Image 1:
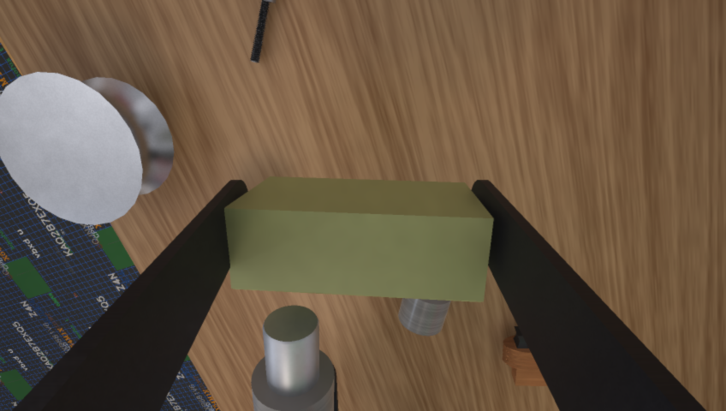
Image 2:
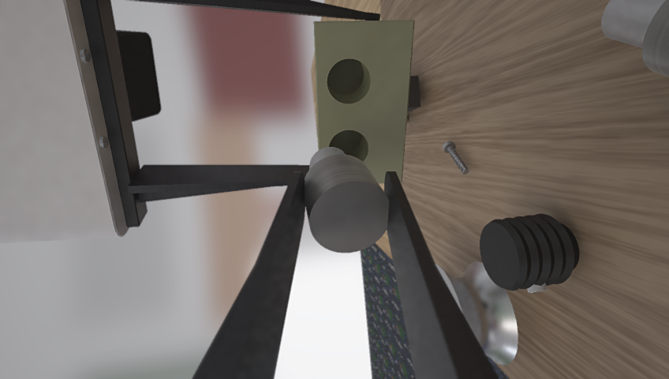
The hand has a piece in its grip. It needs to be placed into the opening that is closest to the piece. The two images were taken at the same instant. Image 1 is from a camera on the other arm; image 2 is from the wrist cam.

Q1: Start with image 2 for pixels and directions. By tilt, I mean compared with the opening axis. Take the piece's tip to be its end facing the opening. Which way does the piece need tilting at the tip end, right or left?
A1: Right

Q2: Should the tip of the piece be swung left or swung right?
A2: It should be swung right.

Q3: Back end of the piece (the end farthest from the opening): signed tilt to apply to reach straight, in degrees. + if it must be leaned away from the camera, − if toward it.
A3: -3°

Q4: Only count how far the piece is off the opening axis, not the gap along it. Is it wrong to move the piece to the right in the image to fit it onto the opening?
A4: No

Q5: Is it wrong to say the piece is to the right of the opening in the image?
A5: Yes
